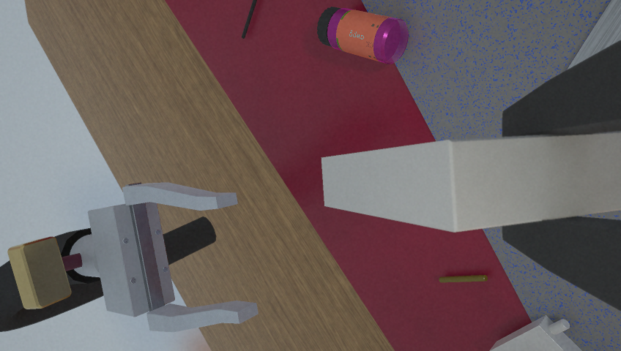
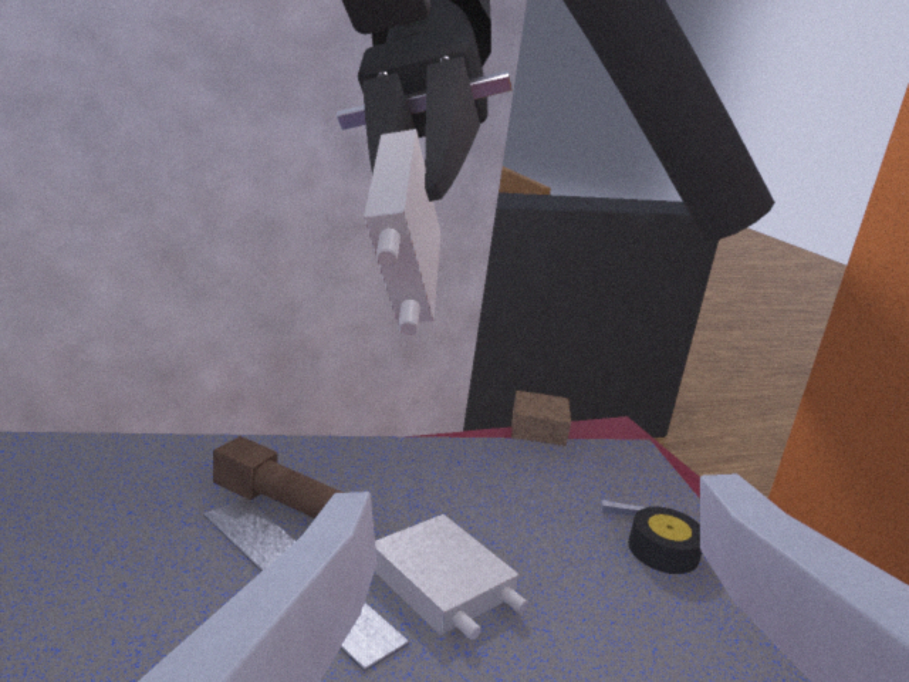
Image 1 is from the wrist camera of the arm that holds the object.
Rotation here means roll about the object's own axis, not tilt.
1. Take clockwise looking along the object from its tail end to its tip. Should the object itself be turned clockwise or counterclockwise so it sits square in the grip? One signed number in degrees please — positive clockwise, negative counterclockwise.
+4

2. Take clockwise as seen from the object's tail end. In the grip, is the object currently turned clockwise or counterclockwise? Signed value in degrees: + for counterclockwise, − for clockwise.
+4

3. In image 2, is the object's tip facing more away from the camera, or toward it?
toward

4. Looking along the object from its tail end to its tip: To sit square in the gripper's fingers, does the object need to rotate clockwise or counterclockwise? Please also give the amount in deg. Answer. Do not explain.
clockwise, 4°

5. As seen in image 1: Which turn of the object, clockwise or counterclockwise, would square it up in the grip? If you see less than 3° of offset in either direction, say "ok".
clockwise
